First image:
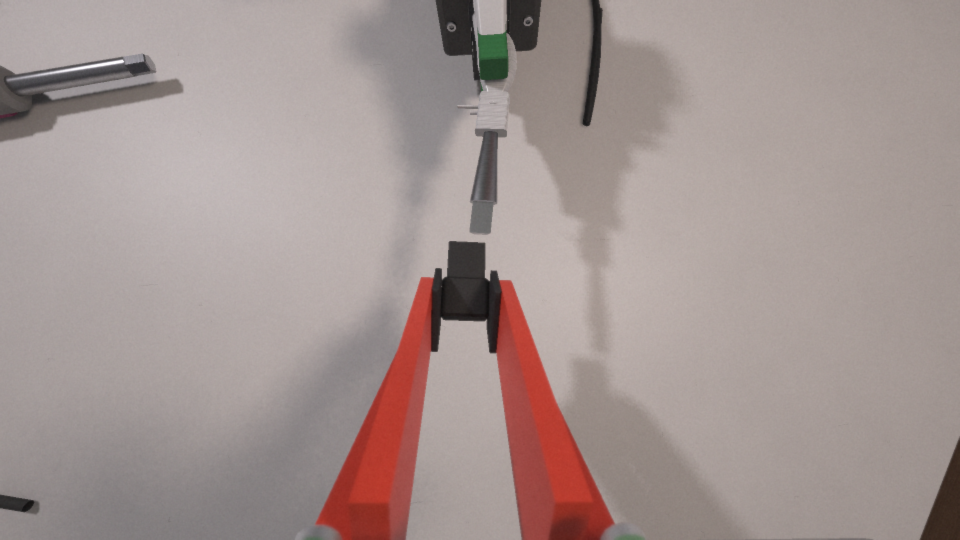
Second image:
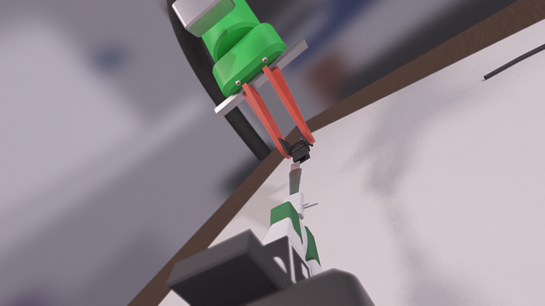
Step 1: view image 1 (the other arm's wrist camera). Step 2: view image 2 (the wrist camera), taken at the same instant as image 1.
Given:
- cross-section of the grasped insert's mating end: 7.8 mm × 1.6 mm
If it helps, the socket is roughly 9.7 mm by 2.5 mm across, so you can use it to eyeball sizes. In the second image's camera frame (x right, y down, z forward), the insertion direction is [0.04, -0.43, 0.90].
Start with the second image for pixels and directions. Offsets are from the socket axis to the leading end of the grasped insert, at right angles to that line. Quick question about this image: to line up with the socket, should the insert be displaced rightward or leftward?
It should be displaced rightward.
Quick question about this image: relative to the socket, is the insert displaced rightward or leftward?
It's displaced leftward.
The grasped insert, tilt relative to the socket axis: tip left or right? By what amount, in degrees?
Right, 5 degrees
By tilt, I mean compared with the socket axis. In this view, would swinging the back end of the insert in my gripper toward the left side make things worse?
Yes
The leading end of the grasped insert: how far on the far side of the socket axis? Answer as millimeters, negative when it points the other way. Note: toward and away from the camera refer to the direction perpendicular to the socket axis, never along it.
1
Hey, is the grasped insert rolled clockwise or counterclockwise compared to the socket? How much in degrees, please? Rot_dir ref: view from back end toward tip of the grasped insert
Clockwise, 8 degrees
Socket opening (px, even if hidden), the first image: (467, 244)
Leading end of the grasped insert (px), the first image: (480, 233)
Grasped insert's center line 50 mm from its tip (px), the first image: (492, 119)
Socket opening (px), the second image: (301, 159)
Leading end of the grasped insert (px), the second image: (295, 163)
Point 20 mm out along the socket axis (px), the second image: (303, 172)
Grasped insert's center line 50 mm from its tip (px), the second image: (293, 204)
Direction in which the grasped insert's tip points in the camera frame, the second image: [0.12, -0.44, 0.89]
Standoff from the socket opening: 4 mm
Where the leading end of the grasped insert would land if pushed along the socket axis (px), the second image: (295, 161)
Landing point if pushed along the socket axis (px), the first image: (479, 243)
